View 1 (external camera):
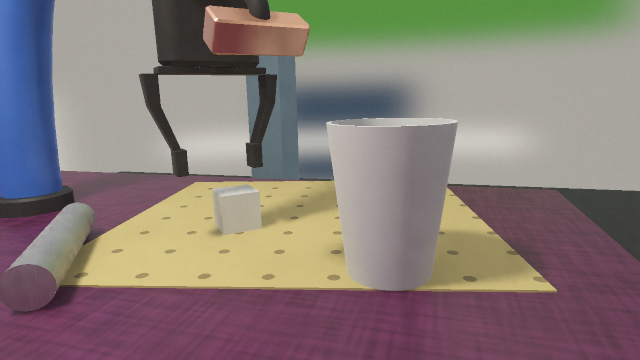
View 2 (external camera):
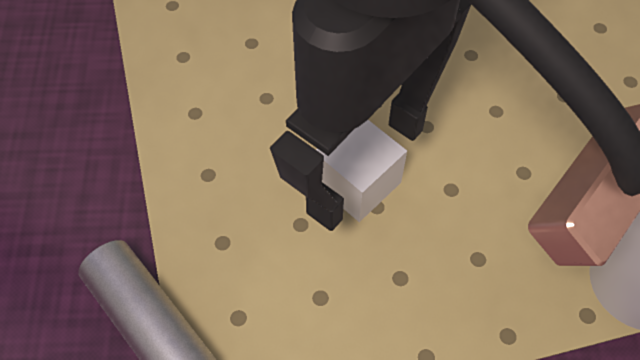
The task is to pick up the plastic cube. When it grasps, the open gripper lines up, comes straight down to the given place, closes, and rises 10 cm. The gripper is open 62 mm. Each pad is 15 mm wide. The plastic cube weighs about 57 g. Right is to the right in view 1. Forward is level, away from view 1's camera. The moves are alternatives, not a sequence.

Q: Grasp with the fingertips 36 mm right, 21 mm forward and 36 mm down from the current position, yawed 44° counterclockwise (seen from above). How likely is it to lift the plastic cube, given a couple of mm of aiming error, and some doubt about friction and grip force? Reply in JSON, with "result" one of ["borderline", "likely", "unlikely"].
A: {"result": "unlikely"}

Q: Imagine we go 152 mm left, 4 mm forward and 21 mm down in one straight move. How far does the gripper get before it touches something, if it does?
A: All the way

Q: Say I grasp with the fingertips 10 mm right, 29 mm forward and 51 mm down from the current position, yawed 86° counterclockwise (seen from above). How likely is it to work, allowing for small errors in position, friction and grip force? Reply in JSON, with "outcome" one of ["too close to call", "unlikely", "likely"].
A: {"outcome": "likely"}
